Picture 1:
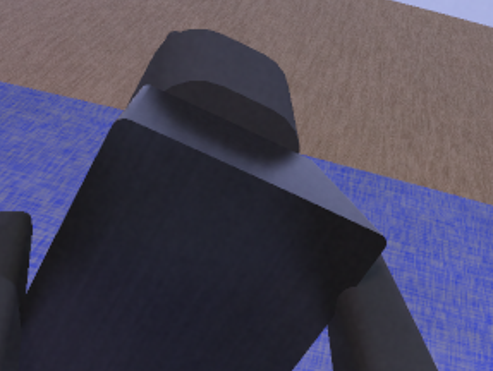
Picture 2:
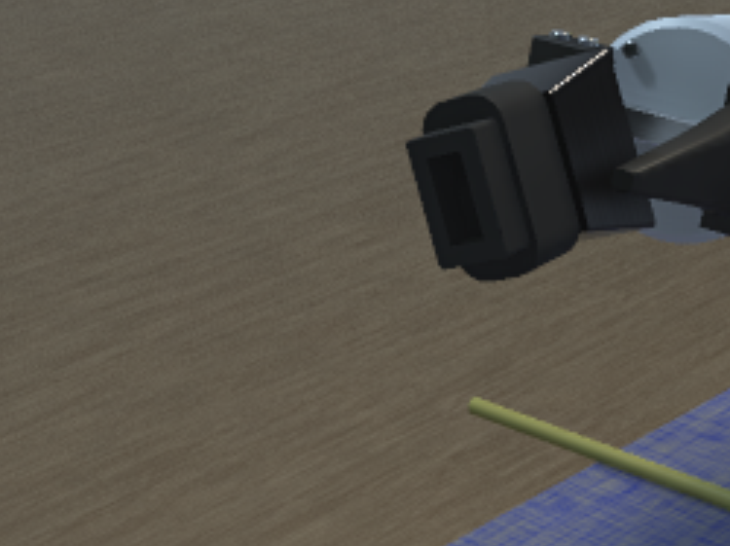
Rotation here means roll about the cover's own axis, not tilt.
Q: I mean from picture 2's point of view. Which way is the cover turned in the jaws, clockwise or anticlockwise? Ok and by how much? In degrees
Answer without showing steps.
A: anticlockwise, 26°
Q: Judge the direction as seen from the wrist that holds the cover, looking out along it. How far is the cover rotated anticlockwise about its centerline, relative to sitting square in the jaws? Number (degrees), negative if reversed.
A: -26
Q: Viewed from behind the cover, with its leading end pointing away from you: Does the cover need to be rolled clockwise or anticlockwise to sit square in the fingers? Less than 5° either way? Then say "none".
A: anticlockwise
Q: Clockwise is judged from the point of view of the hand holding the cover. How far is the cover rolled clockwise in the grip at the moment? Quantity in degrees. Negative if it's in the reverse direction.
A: 26
